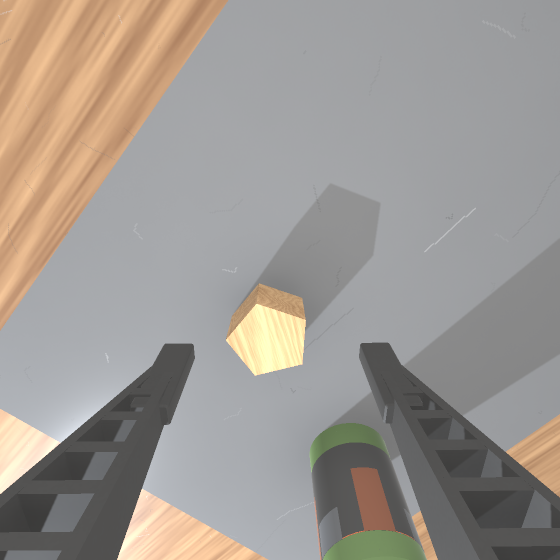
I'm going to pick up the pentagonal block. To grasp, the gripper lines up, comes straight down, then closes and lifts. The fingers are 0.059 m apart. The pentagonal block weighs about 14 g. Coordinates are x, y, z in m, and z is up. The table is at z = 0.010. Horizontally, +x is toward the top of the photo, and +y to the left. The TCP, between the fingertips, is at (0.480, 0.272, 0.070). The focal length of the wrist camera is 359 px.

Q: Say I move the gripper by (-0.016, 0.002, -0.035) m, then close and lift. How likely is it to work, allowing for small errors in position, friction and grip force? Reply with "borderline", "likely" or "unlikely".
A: borderline
